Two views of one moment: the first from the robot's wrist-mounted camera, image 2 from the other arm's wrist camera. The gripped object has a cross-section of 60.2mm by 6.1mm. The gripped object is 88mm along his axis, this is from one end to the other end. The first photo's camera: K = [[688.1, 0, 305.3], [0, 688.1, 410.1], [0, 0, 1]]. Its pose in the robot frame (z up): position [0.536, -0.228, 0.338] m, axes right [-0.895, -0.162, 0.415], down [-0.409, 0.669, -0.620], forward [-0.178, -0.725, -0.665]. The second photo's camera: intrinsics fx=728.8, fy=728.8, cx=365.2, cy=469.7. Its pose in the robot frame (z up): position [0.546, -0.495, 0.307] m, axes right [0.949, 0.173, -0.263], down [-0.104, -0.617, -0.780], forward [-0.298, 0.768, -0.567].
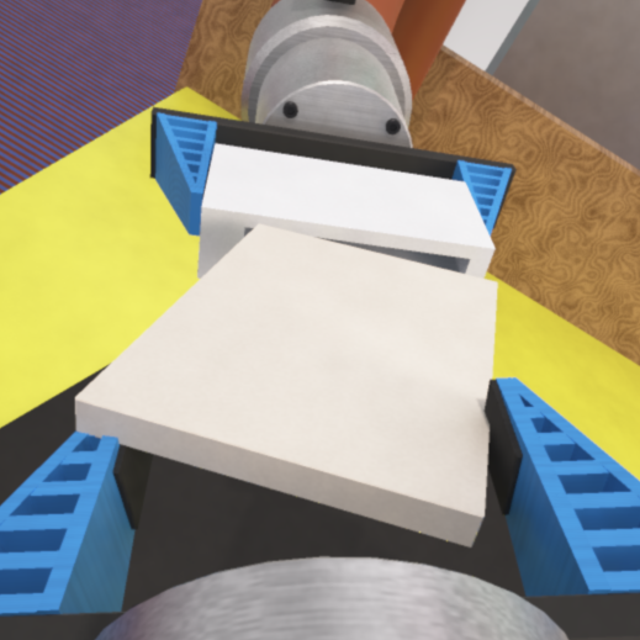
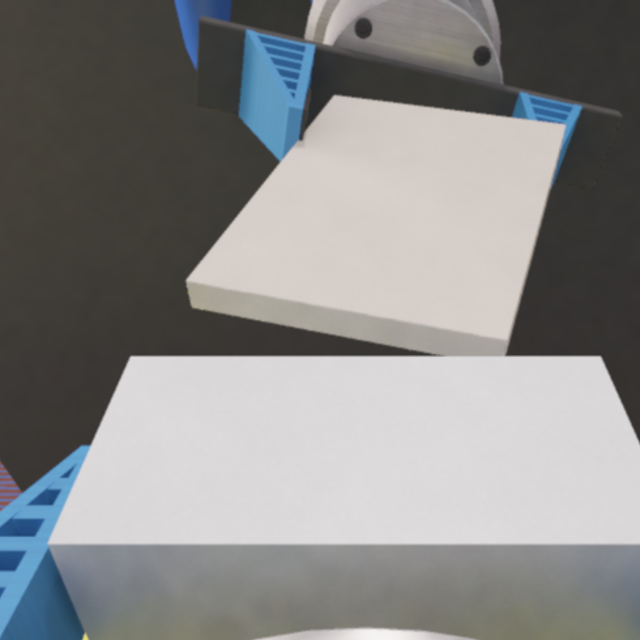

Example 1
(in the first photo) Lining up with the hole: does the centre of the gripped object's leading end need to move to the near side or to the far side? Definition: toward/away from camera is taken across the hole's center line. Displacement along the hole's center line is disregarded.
far side
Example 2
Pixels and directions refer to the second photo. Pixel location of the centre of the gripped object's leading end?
(339, 323)
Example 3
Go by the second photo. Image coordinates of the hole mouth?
(348, 392)
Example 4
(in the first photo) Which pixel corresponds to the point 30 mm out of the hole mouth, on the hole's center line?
(366, 318)
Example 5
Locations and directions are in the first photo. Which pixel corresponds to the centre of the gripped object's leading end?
(373, 263)
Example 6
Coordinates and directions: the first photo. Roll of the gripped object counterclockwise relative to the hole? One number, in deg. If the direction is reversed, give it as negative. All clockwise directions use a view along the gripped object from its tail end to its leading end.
+1
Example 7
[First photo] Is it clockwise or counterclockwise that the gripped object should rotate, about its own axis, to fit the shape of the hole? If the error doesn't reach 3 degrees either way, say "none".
none
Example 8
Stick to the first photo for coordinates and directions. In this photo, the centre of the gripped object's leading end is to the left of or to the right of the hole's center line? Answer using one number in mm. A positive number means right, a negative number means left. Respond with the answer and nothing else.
+3.6
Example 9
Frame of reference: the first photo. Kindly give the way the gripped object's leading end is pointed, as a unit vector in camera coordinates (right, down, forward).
[0.25, -0.51, 0.82]
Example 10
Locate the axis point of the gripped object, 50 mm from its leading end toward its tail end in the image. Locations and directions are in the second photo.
(408, 191)
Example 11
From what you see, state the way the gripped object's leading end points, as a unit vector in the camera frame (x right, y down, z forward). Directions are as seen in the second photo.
[-0.29, 0.72, -0.63]
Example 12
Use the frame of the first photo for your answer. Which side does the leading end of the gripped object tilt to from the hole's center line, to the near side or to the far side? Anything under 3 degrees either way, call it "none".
far side
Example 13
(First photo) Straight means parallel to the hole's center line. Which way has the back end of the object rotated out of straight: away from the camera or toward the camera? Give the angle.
Toward the camera, 13°
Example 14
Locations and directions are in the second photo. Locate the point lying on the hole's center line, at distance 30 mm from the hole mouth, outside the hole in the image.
(351, 307)
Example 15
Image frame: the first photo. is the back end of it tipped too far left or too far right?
left
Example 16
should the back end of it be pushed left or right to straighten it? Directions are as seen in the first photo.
right
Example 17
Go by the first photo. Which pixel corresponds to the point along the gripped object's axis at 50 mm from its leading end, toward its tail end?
(328, 353)
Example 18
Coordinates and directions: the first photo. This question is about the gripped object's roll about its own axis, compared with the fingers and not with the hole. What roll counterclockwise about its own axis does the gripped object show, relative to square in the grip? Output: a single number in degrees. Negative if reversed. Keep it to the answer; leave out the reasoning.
-12
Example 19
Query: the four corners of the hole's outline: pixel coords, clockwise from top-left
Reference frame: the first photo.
(244, 227), (470, 258), (462, 280), (242, 250)
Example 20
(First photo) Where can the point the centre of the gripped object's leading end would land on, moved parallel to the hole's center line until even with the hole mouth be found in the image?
(368, 236)
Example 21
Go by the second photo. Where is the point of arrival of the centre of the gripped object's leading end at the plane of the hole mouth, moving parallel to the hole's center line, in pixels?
(337, 365)
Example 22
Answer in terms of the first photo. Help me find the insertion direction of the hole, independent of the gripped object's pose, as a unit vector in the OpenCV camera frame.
[-0.02, -0.67, 0.75]
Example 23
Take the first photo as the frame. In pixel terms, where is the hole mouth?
(357, 254)
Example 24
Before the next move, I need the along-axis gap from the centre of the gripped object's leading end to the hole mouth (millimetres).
13.9 mm
